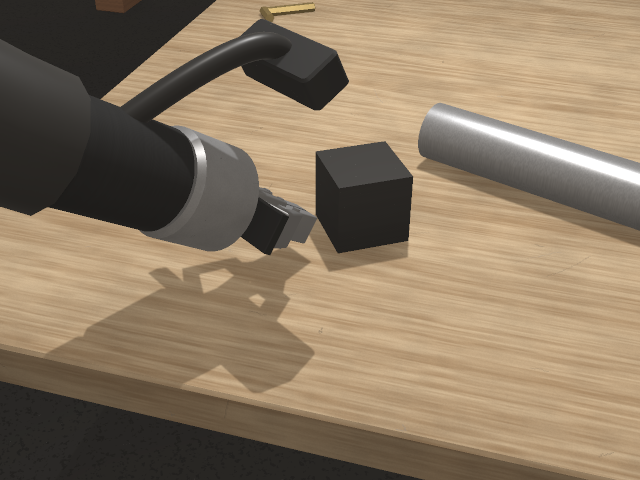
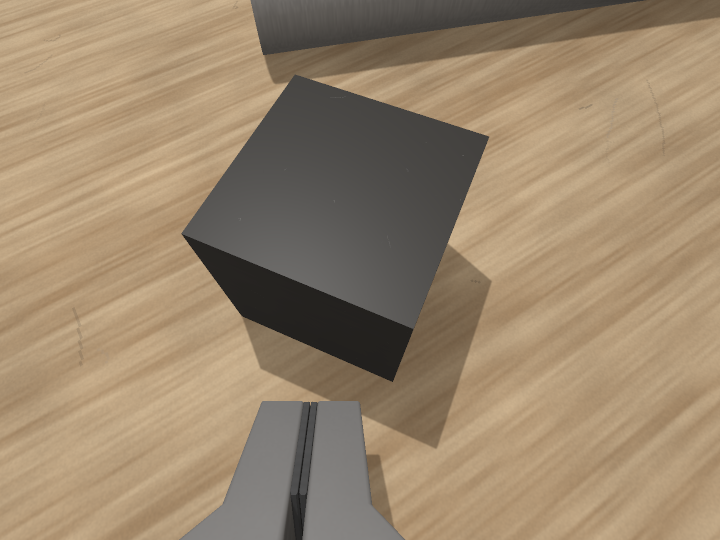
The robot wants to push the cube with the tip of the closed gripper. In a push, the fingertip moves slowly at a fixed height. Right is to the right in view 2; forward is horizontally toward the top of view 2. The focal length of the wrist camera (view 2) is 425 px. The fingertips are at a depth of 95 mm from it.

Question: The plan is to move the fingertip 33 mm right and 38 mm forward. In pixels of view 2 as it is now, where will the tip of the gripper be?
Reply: (445, 276)

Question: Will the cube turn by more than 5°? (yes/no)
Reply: yes

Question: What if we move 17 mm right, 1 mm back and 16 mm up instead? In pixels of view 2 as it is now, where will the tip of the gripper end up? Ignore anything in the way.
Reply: (394, 428)

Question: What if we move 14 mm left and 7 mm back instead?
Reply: (248, 464)
